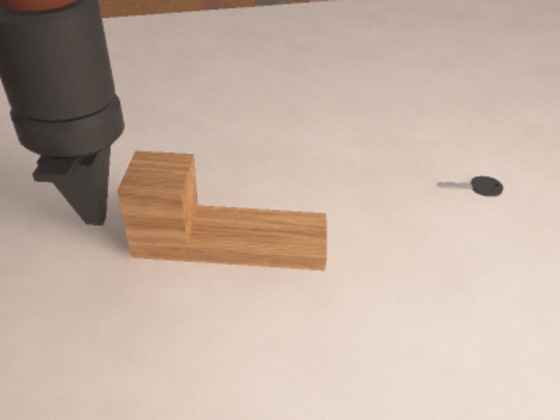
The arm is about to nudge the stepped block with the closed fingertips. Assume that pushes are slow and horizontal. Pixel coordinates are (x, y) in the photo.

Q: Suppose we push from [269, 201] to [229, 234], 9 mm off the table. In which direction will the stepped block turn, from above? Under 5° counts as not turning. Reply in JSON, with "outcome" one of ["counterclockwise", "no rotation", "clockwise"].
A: {"outcome": "clockwise"}
